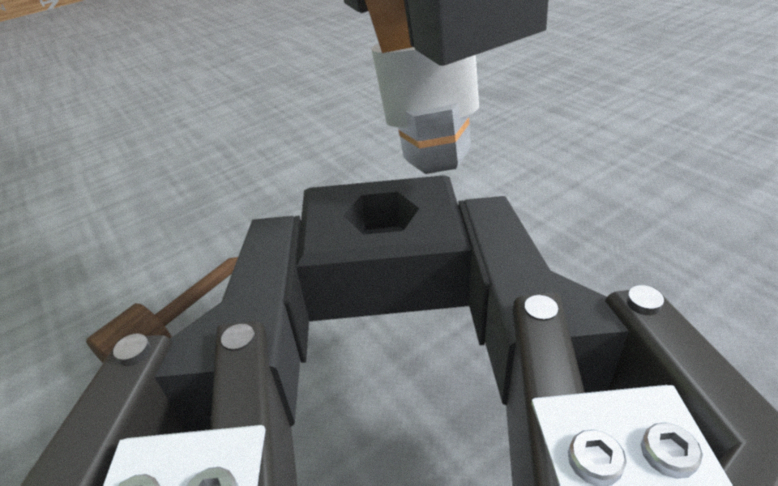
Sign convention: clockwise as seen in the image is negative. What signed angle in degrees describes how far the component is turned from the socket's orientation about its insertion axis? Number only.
-2

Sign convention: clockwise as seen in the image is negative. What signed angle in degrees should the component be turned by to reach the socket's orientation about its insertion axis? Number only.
2

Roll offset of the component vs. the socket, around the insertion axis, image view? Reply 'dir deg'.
cw 2

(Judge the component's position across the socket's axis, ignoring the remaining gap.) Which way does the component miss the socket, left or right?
right

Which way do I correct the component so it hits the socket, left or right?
left

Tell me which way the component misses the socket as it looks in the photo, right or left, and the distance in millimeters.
Right, 11.2 millimeters

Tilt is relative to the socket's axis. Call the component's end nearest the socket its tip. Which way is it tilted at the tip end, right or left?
right

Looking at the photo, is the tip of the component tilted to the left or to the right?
To the right.

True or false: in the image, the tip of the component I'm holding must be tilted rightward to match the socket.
False

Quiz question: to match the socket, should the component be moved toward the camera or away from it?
Toward it

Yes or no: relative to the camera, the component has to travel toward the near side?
Yes

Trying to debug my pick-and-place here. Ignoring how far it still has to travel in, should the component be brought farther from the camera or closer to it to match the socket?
Closer
